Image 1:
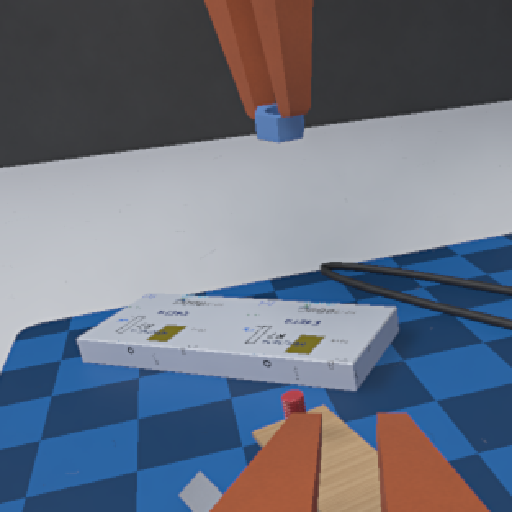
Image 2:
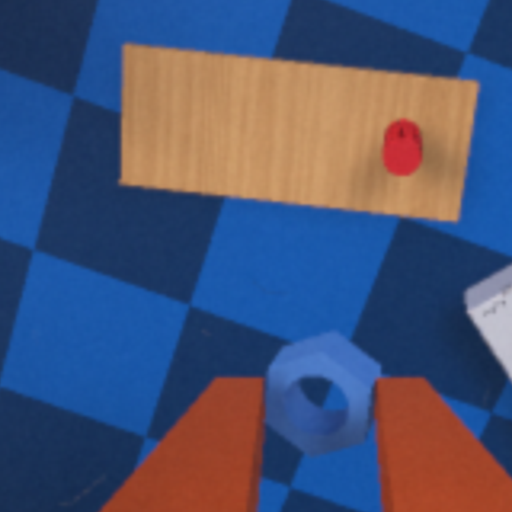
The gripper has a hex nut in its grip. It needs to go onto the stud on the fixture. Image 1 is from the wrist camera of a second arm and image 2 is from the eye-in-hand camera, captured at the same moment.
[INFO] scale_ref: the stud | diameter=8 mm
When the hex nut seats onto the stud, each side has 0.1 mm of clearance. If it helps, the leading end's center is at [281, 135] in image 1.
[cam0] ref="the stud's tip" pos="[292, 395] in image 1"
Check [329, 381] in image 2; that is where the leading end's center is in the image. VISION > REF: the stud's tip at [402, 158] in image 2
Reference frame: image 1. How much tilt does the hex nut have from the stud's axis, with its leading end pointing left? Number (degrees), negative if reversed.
4.1
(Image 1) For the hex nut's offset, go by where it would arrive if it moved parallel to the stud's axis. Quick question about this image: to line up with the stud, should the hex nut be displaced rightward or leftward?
It should be displaced leftward.
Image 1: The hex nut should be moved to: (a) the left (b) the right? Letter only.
a
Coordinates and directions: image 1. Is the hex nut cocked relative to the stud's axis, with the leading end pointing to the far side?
Yes
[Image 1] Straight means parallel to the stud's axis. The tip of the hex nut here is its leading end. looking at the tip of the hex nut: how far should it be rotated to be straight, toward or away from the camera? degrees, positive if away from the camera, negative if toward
-8.8°
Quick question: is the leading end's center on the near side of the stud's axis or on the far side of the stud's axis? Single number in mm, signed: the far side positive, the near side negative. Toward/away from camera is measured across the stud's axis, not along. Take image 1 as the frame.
-4.5
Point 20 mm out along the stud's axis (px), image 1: [283, 344]
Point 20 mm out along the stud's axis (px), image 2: [401, 187]
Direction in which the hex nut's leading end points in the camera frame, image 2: [0.25, -0.38, 0.89]
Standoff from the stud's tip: 86.7 mm
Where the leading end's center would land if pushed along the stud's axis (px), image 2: [360, 186]
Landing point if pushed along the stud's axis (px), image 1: [319, 397]
